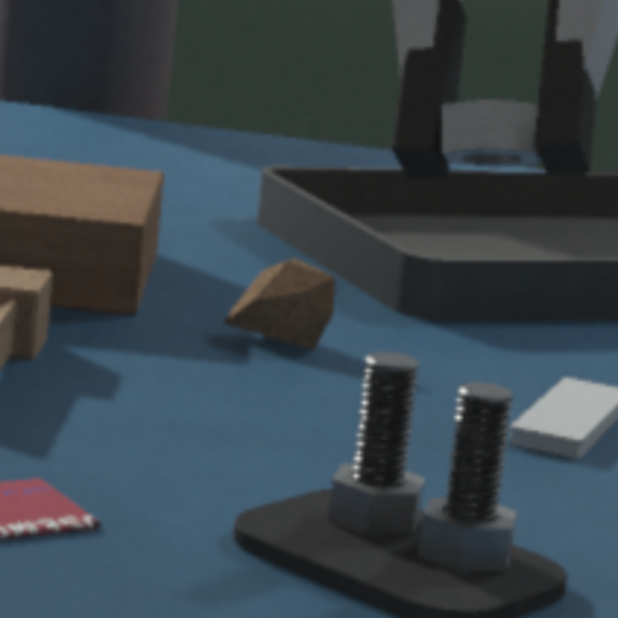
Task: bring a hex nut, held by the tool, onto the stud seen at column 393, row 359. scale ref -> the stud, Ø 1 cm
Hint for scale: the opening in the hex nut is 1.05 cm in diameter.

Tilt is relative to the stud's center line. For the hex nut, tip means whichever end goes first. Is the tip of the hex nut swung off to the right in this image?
Yes.

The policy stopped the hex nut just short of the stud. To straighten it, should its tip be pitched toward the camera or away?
Its tip should be pitched away from the camera.

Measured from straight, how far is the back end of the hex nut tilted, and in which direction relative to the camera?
20°, away from the camera

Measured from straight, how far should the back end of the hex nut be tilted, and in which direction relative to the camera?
20°, toward the camera

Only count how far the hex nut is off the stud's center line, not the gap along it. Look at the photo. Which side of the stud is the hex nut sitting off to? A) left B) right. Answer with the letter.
B

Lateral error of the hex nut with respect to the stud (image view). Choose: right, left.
Right

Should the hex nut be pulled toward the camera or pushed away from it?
pushed

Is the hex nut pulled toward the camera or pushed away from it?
pulled
